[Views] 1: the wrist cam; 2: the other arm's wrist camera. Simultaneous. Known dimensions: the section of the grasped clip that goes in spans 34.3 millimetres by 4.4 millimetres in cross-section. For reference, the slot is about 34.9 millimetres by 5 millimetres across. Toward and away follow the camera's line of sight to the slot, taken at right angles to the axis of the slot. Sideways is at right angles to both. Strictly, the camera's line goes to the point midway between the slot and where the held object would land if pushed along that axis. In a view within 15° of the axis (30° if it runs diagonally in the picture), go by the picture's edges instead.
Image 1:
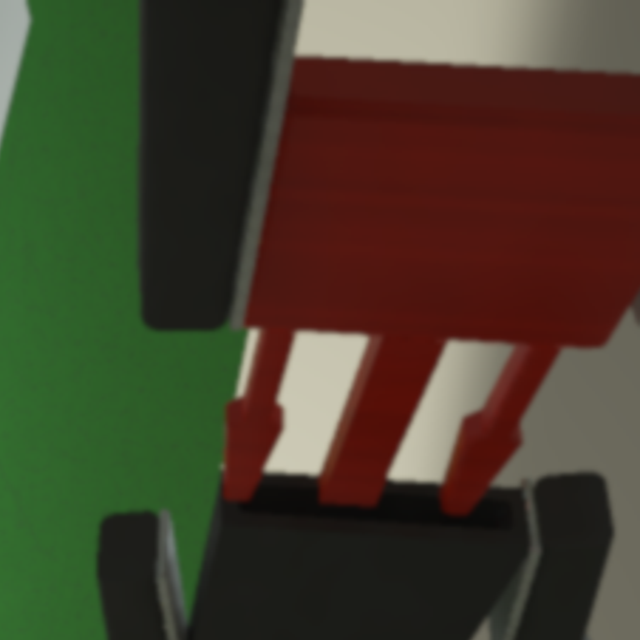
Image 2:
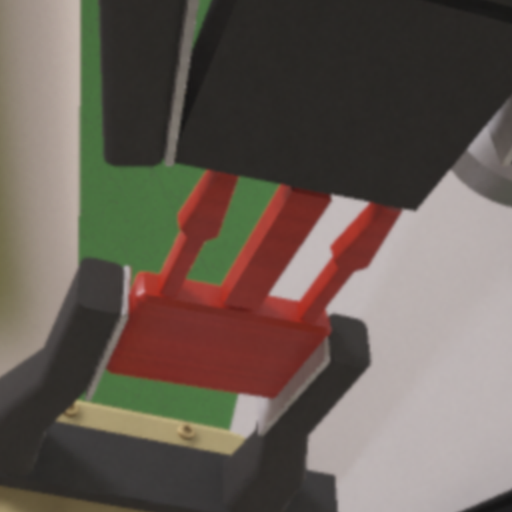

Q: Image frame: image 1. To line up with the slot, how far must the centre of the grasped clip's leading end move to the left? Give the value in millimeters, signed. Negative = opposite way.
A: -4.1
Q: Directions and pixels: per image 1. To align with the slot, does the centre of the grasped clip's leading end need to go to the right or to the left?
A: right
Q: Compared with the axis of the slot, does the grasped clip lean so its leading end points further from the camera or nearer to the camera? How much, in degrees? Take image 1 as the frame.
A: further, 1°
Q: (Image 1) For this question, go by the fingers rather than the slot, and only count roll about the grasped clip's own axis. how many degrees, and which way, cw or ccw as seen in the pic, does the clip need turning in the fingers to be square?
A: 4° ccw
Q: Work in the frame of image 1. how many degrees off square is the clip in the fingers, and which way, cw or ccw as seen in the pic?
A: 4° cw
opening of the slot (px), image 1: [375, 506]
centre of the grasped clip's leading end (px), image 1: [345, 492]
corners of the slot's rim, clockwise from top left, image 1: [238, 482], [510, 500], [514, 531], [238, 512]
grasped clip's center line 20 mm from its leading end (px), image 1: [397, 365]
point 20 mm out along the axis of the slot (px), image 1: [428, 379]
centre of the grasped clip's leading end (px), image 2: [311, 183]
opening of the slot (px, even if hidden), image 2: [292, 165]
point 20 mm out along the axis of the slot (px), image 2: [235, 262]
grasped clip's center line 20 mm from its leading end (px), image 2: [252, 277]
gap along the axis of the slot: 2.2 mm
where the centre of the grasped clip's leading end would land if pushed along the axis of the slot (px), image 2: [319, 171]
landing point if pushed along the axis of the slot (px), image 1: [341, 504]
